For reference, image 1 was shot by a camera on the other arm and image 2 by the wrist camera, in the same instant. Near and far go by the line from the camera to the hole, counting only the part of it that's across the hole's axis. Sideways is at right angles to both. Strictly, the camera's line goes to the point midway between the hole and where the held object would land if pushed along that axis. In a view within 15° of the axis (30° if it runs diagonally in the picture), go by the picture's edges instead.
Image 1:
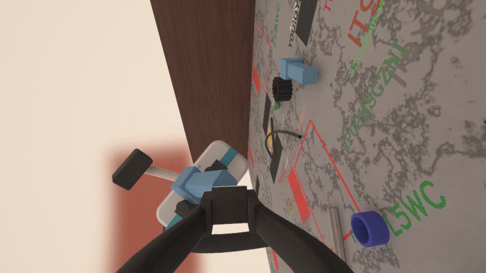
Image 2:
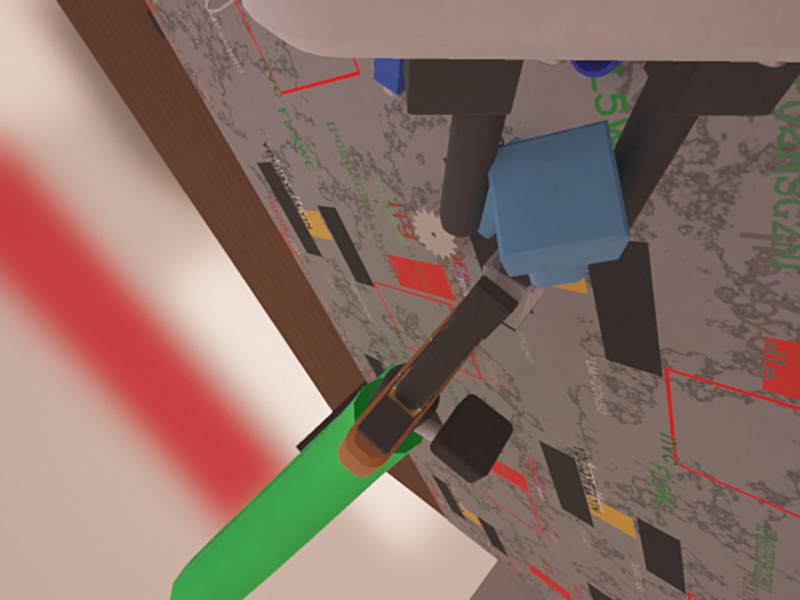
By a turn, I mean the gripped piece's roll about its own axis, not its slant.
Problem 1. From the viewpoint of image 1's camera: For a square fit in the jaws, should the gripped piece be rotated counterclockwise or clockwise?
counterclockwise
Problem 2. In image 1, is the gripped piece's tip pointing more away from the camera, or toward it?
toward
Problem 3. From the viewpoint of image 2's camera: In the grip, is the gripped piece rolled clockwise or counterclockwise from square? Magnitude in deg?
5 degrees counterclockwise
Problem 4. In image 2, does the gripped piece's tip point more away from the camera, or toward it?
away
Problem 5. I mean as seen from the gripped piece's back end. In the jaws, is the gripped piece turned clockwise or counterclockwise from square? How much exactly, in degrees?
5 degrees counterclockwise
